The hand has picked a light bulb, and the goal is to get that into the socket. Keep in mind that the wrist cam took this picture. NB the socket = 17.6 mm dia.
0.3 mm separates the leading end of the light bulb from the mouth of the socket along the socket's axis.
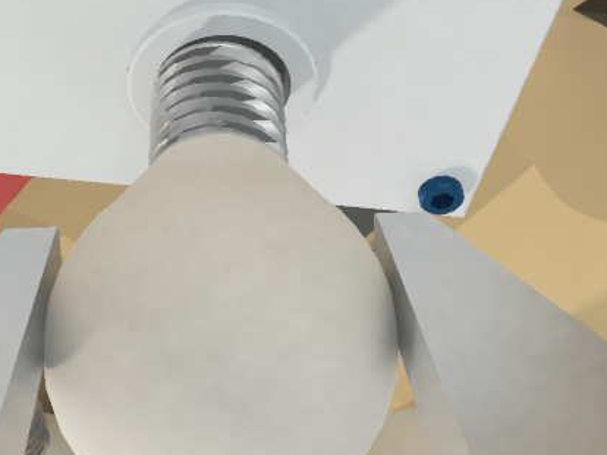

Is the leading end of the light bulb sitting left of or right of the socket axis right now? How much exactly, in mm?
0.7 mm left
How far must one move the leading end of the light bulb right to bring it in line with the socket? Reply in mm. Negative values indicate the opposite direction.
0.7
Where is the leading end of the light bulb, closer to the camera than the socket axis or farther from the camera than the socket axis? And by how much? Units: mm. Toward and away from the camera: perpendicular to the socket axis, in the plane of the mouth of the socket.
0.4 mm closer
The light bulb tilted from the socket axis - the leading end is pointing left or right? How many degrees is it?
1 degree right
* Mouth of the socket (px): [223, 88]
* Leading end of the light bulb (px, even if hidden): [217, 87]
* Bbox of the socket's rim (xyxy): [154, 35, 290, 137]
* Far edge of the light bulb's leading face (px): [219, 130]
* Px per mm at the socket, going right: 7.8
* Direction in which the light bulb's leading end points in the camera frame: [-0.03, -0.66, 0.75]
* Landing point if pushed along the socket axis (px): [217, 86]
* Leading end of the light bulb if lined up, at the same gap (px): [223, 89]
